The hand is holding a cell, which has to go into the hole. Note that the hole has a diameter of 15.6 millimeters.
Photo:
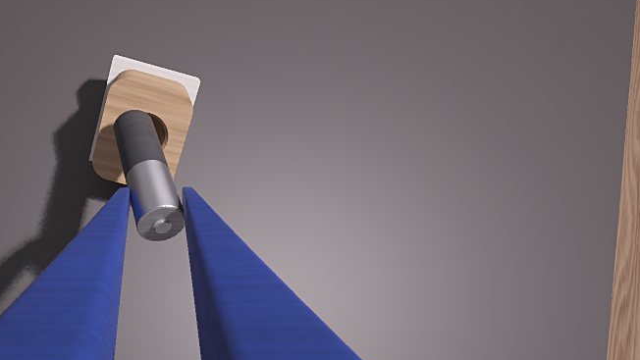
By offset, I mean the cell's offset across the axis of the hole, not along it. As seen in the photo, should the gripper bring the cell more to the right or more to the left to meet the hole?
It should bring it more to the right.
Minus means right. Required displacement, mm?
-3.8 mm
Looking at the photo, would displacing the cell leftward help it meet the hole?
No
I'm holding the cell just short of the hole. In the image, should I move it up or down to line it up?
down
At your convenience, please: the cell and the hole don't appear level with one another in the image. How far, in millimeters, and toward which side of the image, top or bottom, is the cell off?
Toward the top, 4.9 mm
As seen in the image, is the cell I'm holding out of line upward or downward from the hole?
upward
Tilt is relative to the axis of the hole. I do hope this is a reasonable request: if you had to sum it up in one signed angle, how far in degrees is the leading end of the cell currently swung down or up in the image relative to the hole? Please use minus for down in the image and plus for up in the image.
+20.3°
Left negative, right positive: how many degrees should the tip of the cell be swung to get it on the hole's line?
11.1°
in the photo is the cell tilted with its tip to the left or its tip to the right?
left
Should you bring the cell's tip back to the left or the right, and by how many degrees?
The right, 11.1°
